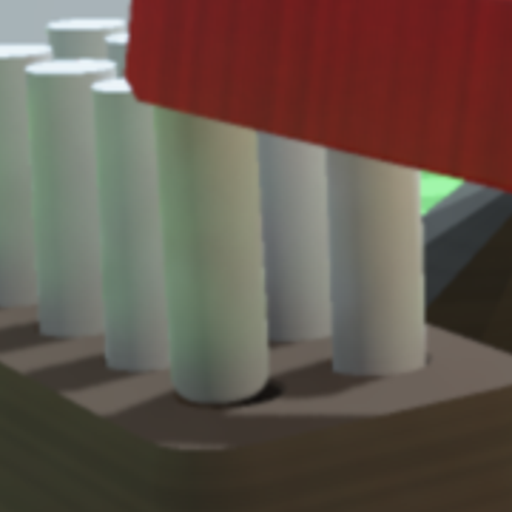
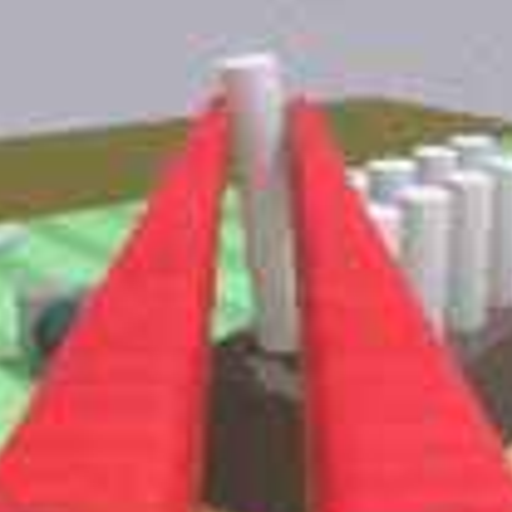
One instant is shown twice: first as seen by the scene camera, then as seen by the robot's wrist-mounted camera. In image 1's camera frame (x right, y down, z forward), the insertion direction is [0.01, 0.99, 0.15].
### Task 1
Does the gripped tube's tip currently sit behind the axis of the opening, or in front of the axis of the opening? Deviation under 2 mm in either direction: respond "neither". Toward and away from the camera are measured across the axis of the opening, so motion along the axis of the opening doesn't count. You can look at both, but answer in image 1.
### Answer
neither
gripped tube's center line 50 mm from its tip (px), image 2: (251,87)
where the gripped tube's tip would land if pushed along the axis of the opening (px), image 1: (221,391)
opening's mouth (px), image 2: (284,350)
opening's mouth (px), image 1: (230,392)

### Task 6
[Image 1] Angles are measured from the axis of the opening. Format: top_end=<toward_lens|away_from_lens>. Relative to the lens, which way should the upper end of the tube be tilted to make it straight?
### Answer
top_end=away_from_lens
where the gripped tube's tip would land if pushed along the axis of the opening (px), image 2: (284,348)
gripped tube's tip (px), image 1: (221,384)
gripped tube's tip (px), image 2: (284,344)
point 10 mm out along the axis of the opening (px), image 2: (285,300)
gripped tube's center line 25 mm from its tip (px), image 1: (207,155)
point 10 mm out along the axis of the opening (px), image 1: (226,298)

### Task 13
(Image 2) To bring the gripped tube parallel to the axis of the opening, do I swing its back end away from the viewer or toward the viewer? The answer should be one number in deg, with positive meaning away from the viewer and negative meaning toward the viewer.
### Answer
3
